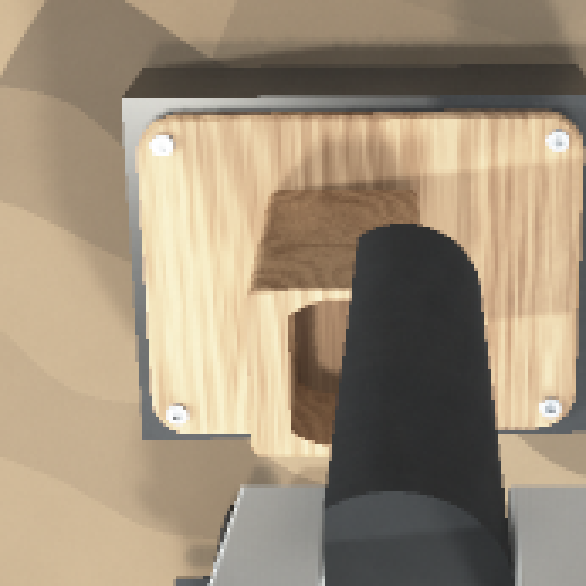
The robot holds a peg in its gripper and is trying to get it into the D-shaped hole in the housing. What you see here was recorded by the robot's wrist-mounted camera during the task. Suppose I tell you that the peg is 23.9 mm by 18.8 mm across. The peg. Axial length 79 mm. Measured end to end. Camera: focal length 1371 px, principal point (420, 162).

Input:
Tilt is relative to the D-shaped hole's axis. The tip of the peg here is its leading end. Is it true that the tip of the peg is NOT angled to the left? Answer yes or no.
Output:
yes
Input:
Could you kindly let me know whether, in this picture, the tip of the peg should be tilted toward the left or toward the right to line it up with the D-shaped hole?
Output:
The tip should be tilted toward the left.
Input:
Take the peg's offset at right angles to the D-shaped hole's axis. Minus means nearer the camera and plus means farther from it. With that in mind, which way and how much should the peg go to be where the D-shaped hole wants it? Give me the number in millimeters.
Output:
+19.9 mm
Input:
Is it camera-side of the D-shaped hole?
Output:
Yes.
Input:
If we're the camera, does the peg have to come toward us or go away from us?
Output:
away from us
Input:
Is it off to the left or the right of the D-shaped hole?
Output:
right
